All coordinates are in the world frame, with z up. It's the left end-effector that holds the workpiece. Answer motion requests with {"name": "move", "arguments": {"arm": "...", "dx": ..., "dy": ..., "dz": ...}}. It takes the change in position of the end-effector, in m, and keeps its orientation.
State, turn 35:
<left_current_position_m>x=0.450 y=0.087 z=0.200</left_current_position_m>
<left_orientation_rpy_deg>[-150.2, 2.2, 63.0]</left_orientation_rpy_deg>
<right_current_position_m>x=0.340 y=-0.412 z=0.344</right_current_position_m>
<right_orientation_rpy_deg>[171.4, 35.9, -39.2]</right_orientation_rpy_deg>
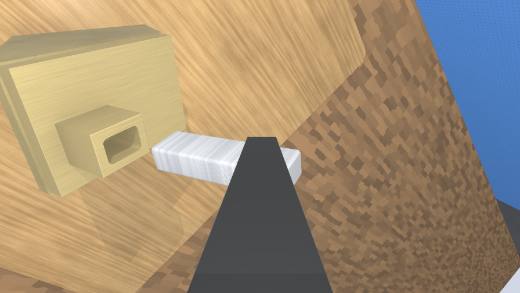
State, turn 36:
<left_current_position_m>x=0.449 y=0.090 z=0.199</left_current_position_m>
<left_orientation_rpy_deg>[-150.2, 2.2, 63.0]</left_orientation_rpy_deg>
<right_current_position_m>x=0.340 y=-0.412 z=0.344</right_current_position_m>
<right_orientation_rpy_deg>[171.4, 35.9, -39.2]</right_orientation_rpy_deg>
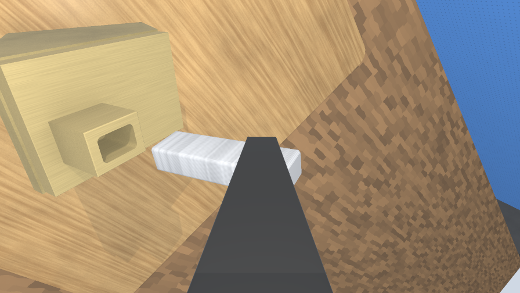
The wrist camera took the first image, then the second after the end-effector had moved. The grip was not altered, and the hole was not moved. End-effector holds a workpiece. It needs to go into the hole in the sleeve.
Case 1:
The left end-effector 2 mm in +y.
{"name": "move", "arguments": {"arm": "left", "dx": 0.000, "dy": 0.002, "dz": 0.000}}
